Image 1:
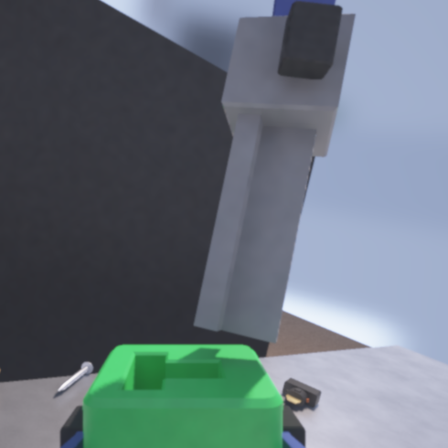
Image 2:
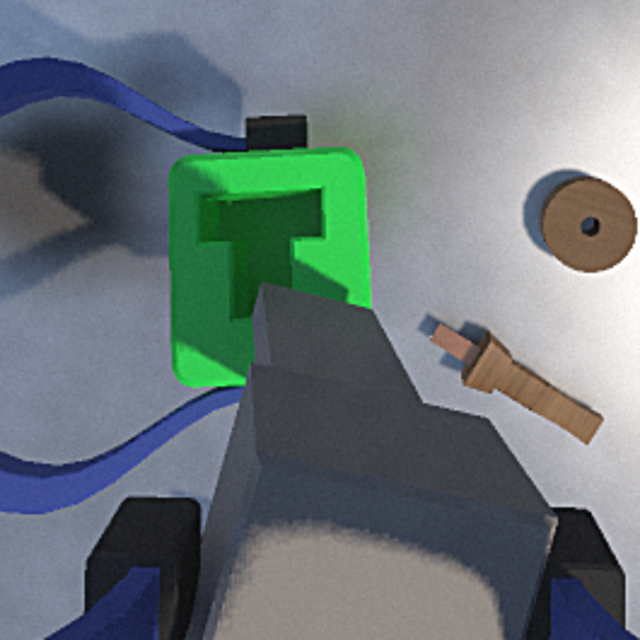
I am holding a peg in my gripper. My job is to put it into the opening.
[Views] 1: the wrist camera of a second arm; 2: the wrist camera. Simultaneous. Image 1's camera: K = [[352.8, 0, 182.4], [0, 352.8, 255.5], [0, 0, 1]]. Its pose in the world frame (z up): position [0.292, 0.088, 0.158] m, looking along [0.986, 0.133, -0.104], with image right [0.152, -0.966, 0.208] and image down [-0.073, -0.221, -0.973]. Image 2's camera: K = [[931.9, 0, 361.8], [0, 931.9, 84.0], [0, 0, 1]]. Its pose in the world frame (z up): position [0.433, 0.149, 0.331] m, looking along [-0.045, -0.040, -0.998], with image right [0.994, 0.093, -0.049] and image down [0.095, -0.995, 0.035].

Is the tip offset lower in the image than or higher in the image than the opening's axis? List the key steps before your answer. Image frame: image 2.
Tip at (301,351), opening at (261,253)
Gap along the axis ≈ 9.0 mm
Pushed straight in, it lands at (305,347)
Its miss has a component of 93.4 px toward the bottom of the picture
Scale that way ≈ 4.31 px/mm
Offset = 93.4 / 4.31 = 21.7 mm
Answer: lower
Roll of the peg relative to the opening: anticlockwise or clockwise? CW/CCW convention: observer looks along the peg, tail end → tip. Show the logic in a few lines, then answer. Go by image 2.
Across its tip, its midline runs from (245,337) to (357,364)
Matched to the opening, that would run from (243,356) to (359,346)
So it's rolled about 18° clockwise
Answer: clockwise
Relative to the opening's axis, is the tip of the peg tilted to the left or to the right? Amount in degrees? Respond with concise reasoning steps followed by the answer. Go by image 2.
Tip at (301,351)
50 mm back along its center line: (322,441)
If it were straight, that would be at (277,381)
The difference has a component of 45.1 px to the right
At about 5.75 px/mm, that's 45.1 / 5.75 = 7.8 mm
Its tail end leans asin(7.8 / 50) = 9° that way, so its tip points to the left
Answer: 9° left
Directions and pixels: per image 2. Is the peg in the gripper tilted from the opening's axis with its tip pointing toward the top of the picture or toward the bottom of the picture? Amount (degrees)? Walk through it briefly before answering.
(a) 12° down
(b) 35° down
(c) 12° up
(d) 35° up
Tip at (301,351)
50 mm back along its center line: (322,441)
If it were straight, that would be at (277,381)
The difference has a component of 61.3 px toward the bottom of the picture
At about 6.03 px/mm, that's 61.3 / 6.03 = 10.2 mm
Its tail end leans asin(10.2 / 50) = 12° that way, so its tip points toward the top of the picture
Answer: c
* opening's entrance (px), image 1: (174,368)
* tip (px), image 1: (238,332)
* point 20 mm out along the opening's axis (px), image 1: (174,307)
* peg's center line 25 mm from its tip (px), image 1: (252,263)
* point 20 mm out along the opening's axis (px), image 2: (249,254)
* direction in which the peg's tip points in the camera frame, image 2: [-0.13, -0.03, 0.99]
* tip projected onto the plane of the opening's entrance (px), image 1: (238,357)
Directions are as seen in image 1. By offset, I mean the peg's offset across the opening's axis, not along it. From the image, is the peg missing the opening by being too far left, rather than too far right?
No
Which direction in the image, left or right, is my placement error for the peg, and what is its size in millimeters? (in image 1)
Right, 21.5 mm
